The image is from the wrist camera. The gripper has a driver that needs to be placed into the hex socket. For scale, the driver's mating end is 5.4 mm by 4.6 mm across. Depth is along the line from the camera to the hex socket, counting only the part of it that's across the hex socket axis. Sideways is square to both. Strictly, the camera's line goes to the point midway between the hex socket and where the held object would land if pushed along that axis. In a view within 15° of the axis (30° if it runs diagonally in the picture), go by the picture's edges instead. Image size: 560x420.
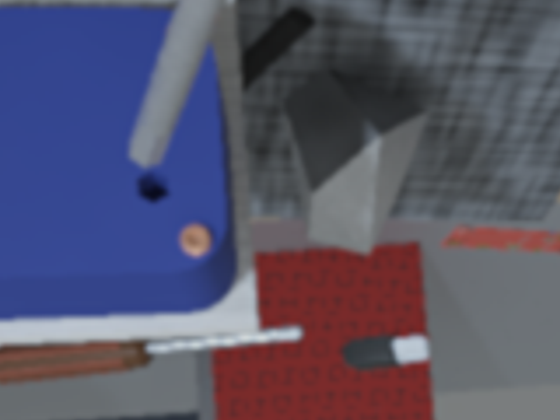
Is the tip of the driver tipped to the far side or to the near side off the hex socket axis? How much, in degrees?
Near side, 1°
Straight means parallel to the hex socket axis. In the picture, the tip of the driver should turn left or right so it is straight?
right
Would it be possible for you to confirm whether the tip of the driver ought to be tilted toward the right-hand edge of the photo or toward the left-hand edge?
It ought to be tilted toward the right-hand edge.
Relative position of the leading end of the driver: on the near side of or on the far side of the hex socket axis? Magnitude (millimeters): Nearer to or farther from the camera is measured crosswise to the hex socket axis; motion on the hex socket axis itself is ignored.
Near side, 3.6 mm
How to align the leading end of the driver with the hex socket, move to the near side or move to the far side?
Far side
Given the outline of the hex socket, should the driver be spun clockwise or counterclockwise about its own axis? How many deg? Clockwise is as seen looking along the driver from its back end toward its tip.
Hard to tell from this view: probably between 8° clockwise and 20° counterclockwise. I'd look again from closer, or from another side.
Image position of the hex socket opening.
(153, 187)
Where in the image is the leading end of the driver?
(144, 153)
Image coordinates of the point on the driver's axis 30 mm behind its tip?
(186, 42)
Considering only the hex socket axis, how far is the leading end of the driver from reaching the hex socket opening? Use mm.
21.5 mm
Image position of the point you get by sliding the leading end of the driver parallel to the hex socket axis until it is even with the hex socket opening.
(164, 204)
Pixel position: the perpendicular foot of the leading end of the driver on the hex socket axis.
(132, 134)
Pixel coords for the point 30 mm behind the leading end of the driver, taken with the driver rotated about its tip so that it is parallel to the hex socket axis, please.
(108, 58)
